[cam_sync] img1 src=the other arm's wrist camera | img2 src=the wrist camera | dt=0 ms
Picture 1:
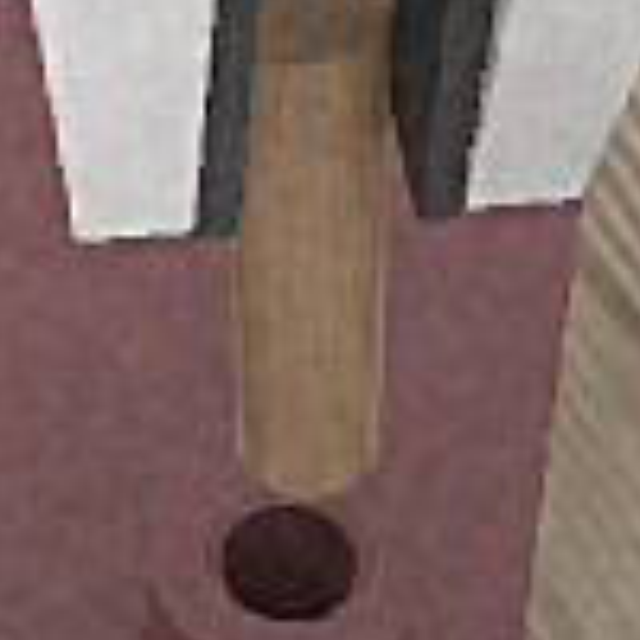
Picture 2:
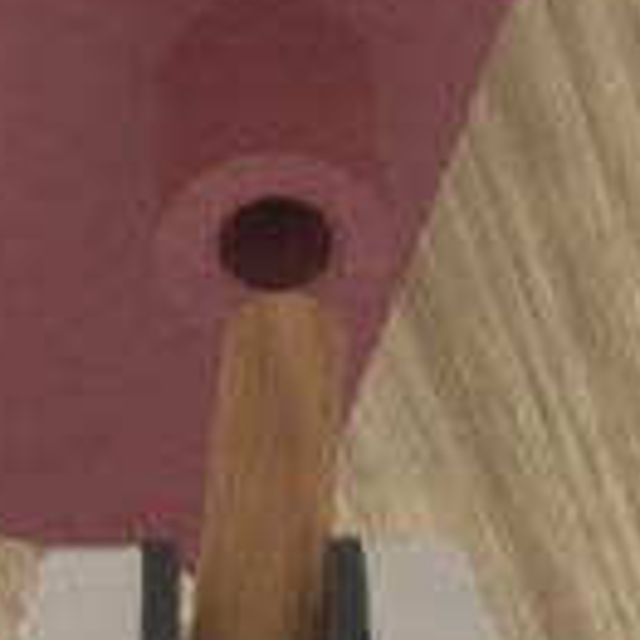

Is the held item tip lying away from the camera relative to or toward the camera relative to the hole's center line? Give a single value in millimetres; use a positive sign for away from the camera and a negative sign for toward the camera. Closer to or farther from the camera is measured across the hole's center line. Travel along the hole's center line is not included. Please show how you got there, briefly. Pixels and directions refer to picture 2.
Picture 2: tip at (285, 341), hole at (275, 253)
Picture 1: tip at (309, 437), hole at (289, 554)
Let g be the gap along the axis, d the offset away from picture 2's camera, and s the offset to the right in picture 2
s ≈ 0.3 mm
In picture 2 it looks 6.2 mm out along the axis: 0.58 g + 0.82 d = 6.2
In picture 1 it looks 7.0 mm out along the axis: 0.55 g - 0.8 d + 0.25 s = 7.0
Solving: g = 11.6 mm, d = -0.7 mm
So: -0.7
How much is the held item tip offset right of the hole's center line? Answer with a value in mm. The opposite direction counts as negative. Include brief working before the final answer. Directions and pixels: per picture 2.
Tip at (285, 341), hole at (275, 253)
Gap along the axis ≈ 11.7 mm
Pushed straight in, it lands at (279, 245)
Its miss has a component of 4.6 px right
Scale that way ≈ 13.57 px/mm
Offset = 4.6 / 13.57 = 0.3 mm
So: 0.3
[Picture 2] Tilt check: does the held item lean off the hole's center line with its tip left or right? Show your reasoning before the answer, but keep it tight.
Tip at (285, 341)
20 mm back along its center line: (268, 528)
If it were straight, that would be at (296, 527)
The difference has a component of 28.0 px left
At about 15.54 px/mm, that's 28.0 / 15.54 = 1.8 mm
Its rear end leans asin(1.8 / 20) = 5° that way, so its tip points right
So: Right
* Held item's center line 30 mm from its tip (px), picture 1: (306, 103)
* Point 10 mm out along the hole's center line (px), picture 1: (303, 463)
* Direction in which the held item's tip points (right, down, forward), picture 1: [0.11, 0.47, 0.88]
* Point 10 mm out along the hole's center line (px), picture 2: (280, 334)
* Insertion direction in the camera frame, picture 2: [-0.03, -0.57, 0.82]
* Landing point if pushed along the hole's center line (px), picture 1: (293, 545)
